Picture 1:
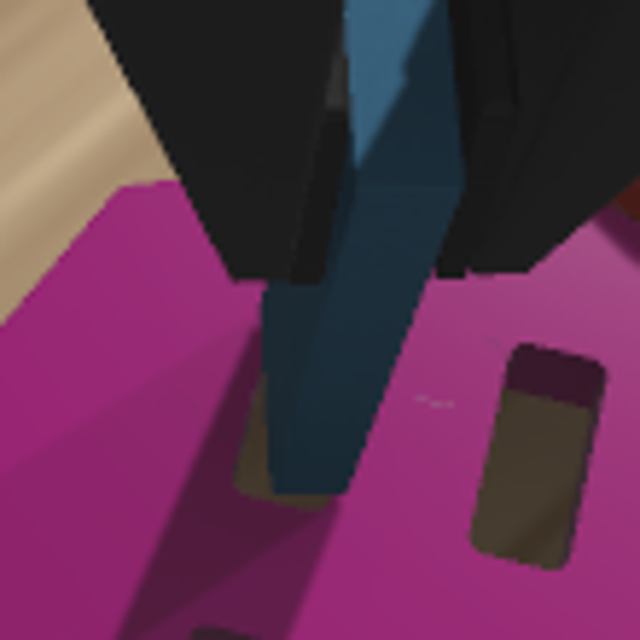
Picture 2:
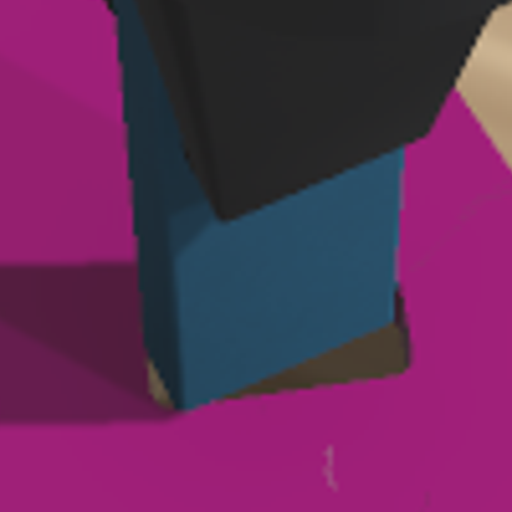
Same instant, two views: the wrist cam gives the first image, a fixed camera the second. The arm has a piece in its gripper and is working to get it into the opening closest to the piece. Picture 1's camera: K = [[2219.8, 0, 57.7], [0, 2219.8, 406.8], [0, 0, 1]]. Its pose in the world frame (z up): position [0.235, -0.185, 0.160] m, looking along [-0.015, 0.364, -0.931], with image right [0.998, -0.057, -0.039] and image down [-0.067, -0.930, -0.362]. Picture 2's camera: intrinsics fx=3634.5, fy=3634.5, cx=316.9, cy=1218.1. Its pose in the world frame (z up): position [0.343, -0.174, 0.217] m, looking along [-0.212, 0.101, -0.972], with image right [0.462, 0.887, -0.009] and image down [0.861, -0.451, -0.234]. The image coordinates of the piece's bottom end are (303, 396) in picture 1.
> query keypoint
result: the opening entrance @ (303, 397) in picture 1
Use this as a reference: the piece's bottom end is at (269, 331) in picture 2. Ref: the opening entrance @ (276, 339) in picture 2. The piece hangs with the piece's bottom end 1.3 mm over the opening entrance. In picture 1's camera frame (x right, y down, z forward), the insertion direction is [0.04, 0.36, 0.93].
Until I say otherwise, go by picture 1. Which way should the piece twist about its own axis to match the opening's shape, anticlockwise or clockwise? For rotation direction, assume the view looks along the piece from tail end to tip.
clockwise

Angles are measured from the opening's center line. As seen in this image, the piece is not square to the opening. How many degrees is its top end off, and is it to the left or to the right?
2 degrees, to the right

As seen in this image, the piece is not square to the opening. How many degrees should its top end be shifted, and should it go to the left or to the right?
2 degrees, to the left

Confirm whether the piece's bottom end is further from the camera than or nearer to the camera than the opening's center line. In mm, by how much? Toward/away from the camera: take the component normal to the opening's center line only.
0 mm
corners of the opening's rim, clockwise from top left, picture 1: (282, 284), (378, 307), (326, 514), (227, 490)
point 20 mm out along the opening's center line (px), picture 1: (324, 277)
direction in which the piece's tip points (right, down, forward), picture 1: [0.00, 0.36, 0.93]
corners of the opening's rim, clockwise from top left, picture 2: (138, 306), (398, 269), (416, 373), (154, 410)
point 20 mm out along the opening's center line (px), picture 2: (269, 168)
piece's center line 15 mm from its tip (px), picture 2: (267, 213)
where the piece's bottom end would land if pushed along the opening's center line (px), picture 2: (269, 340)
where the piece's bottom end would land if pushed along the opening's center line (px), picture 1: (302, 403)
